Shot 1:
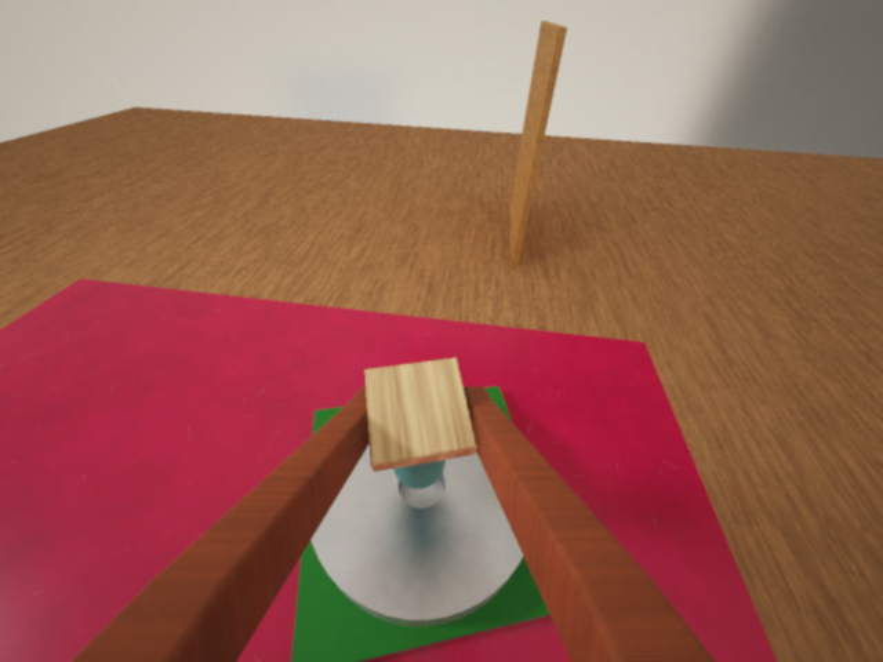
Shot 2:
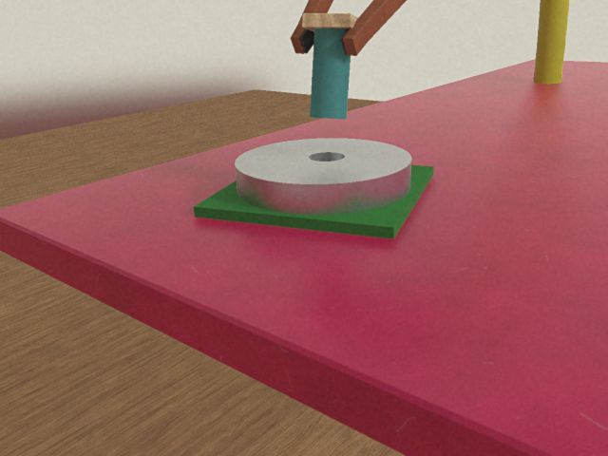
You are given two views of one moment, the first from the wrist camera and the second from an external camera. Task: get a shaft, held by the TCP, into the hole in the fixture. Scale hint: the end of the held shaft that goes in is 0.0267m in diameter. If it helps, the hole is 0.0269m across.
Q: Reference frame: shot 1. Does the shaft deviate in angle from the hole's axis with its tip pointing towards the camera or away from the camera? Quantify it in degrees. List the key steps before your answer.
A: Tip at (418, 460)
50 mm back along its center line: (418, 425)
If it were straight, that would be at (417, 402)
The difference has a component of 21.7 px towards the camera
At about 2.15 px/mm, that's 21.7 / 2.15 = 10.1 mm
Its top leans asin(10.1 / 50) = 12° that way, so its tip points away from the camera
Answer: 12° away

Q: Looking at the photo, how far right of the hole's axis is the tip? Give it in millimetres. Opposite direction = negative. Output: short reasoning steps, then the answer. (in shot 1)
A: Tip at (418, 460), hole at (421, 483)
Gap along the axis ≈ 28.4 mm
Pushed straight in, it lands at (419, 484)
Its miss has a component of 2.4 px left
Scale that way ≈ 1.78 px/mm
Offset = 2.4 / 1.78 = 1.3 mm
Answer: -1.3

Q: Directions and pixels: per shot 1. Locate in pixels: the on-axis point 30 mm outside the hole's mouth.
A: (421, 457)

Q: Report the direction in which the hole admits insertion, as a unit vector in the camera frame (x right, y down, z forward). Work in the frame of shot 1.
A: [-0.03, 0.73, 0.68]

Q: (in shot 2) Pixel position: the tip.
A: (327, 118)

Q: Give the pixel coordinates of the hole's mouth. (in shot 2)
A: (326, 156)

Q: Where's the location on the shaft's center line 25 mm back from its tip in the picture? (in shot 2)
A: (330, 82)

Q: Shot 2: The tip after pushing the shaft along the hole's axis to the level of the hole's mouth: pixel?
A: (328, 156)
